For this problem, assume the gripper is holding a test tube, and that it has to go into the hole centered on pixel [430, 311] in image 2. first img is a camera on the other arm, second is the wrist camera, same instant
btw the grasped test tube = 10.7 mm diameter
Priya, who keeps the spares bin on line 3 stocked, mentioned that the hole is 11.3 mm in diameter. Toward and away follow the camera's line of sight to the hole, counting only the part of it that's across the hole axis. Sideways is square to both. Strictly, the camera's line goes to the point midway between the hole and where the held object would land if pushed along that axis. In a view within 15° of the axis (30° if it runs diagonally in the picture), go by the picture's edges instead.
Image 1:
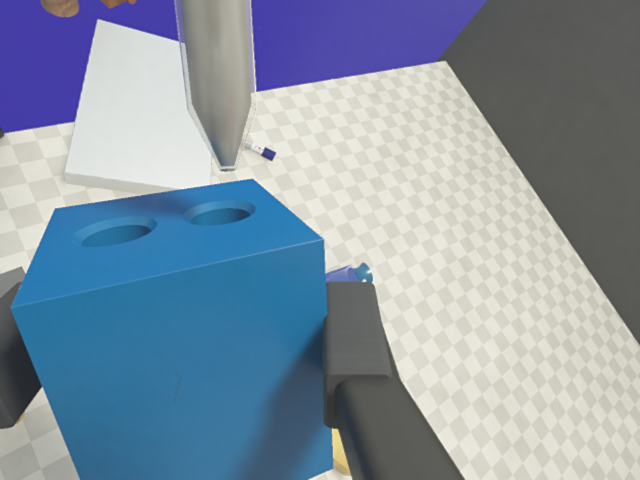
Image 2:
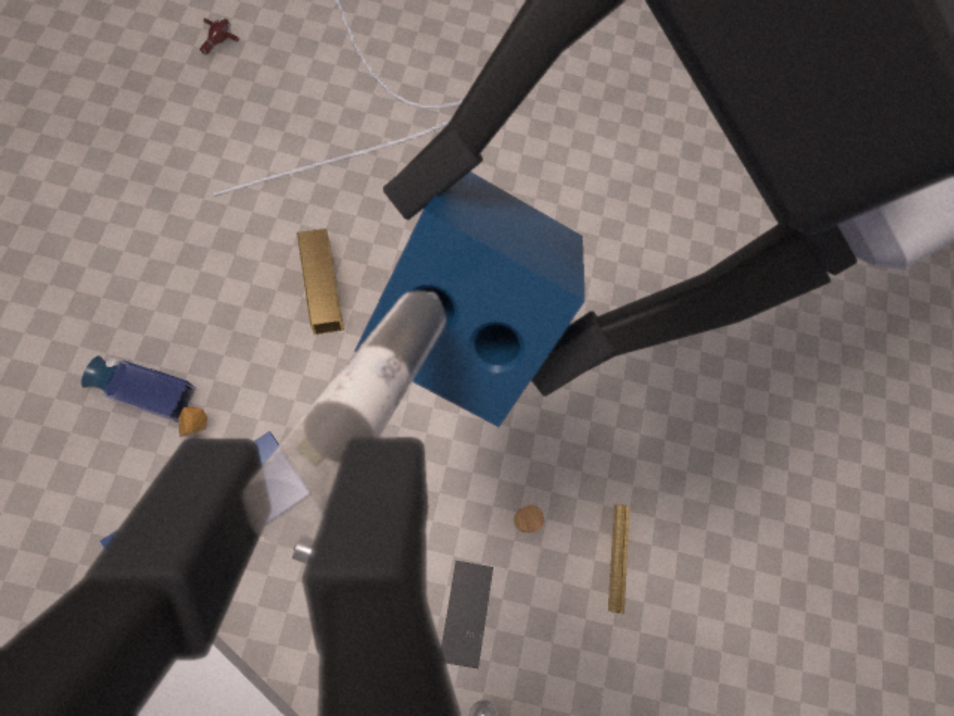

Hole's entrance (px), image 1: [219, 211]
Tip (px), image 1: [227, 170]
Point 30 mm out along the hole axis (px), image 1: [193, 36]
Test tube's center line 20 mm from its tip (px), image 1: [216, 35]
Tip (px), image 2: [432, 298]
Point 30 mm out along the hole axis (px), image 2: [399, 371]
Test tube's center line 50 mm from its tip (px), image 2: [346, 421]
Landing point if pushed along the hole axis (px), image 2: [440, 282]
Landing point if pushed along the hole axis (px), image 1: [235, 224]

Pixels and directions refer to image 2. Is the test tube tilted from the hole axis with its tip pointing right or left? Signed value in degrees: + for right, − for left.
+2.9

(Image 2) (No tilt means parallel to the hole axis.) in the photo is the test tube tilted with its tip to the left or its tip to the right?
right

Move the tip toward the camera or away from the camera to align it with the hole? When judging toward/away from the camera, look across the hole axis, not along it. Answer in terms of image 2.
Away

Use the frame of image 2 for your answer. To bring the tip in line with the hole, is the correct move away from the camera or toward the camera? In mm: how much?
Away, 7.9 mm

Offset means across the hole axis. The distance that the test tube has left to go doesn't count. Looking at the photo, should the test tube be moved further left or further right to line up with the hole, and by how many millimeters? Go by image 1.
Further left, 2.4 mm

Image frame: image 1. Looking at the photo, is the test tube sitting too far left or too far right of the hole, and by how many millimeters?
Too far right, 2.4 mm
